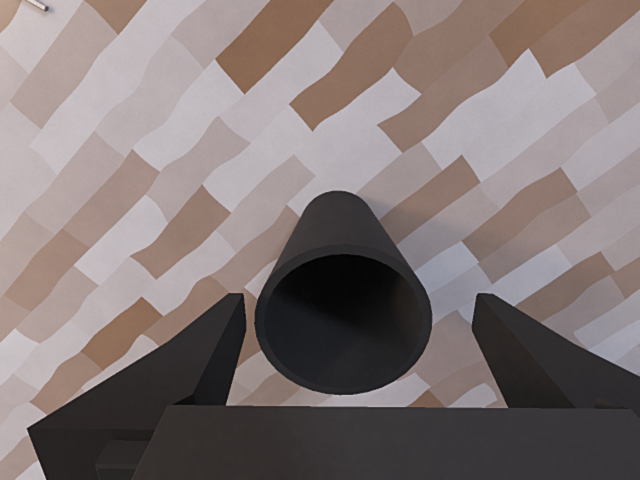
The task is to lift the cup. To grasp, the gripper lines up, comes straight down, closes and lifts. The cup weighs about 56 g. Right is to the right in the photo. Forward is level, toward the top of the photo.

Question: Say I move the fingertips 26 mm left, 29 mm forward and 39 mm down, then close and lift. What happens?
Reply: A finger catches its edge, and pushes it aside.

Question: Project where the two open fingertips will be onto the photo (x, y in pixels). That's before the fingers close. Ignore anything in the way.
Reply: (196, 195) and (387, 195)

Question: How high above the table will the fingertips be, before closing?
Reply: 65 mm

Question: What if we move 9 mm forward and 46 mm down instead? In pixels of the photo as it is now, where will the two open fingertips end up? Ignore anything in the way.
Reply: (264, 237) and (441, 237)
